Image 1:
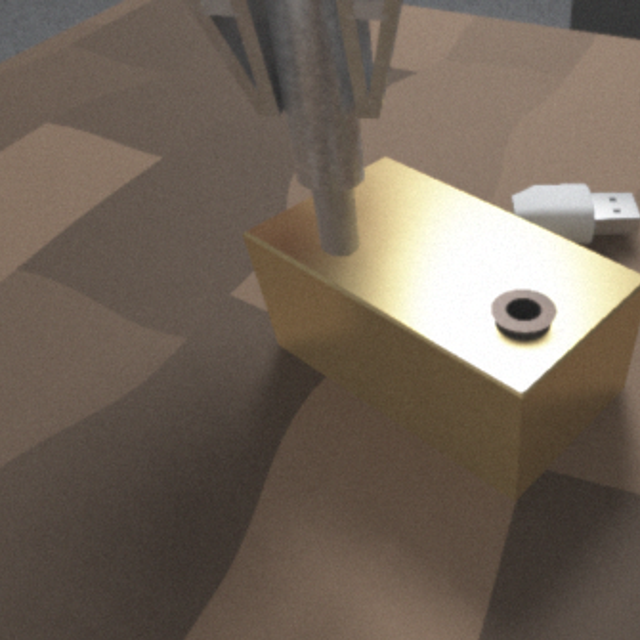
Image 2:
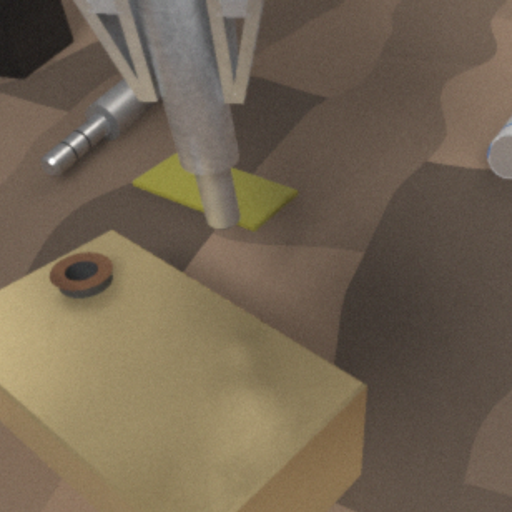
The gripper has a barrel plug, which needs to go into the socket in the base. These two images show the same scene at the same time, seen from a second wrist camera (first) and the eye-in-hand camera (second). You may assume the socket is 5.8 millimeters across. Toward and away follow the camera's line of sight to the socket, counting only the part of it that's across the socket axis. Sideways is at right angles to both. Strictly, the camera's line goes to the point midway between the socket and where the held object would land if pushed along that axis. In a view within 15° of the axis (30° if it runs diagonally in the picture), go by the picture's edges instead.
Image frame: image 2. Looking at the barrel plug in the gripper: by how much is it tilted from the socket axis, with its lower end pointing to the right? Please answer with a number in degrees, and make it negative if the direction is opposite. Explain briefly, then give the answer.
Lower end at x=224, y=222
30 mm back along its center line: x=175, y=9
If it were straight, that would be at x=187, y=7
The difference has a component of 13.1 px to the left
At about 8.21 px/mm, that's 13.1 / 8.21 = 1.6 mm
Its back end leans asin(1.6 / 30) = 3° that way, so its lower end points to the right
Answer: 3

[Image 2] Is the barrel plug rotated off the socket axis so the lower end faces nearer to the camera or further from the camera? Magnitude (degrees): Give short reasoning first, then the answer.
If it were straight, the barrel plug would be seen about 57° from end-on
It's seen about 57° from end-on
Its back end leans 57 - 57 = 0°
Answer: 0 deg

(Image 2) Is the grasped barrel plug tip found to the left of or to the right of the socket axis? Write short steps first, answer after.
Lower end at x=224, y=222, socket at x=81, y=270
Gap along the axis ≈ 10.2 mm
Pushed straight in, it lands at x=233, y=273
Its miss has a component of 145.2 px to the right
Scale that way ≈ 5.79 px/mm
Offset = 145.2 / 5.79 = 25.1 mm
Answer: Right
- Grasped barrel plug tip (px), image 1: x=341, y=249
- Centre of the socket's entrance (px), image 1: x=523, y=309
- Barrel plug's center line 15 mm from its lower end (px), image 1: x=326, y=144
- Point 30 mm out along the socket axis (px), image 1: x=536, y=110
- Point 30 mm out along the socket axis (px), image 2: x=4, y=91
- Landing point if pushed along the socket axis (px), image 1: x=352, y=306
